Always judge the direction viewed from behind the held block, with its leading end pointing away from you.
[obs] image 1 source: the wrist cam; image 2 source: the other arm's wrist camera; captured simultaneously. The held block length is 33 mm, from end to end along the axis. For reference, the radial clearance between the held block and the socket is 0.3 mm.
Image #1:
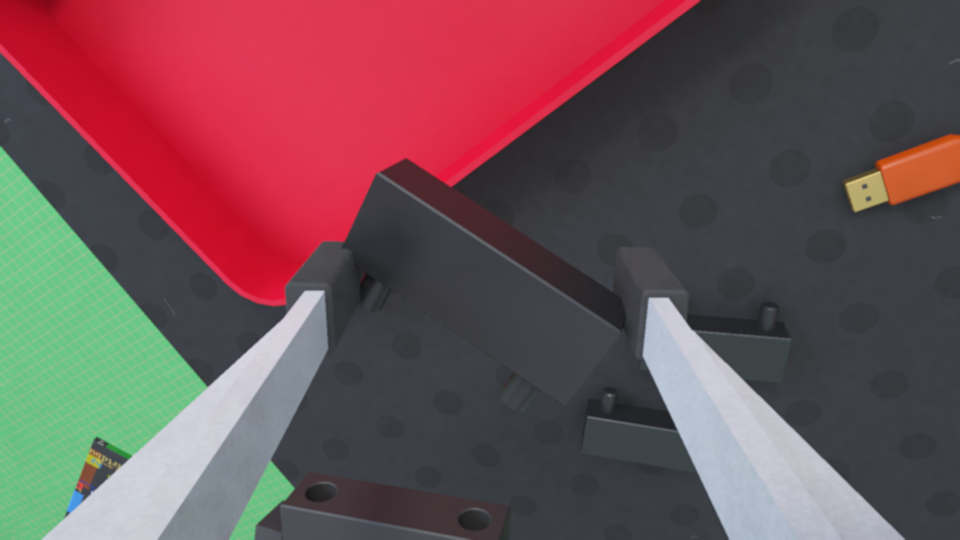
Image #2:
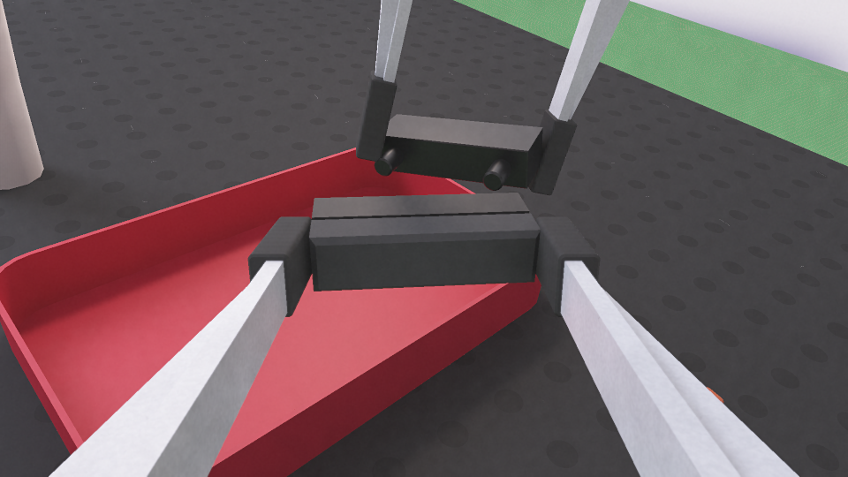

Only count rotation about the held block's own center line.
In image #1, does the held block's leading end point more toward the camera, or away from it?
Away

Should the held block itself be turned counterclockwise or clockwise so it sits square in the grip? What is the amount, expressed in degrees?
Counterclockwise, 20°

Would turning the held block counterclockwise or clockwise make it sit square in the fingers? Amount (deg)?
Counterclockwise, 20°

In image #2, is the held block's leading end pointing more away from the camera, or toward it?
Toward
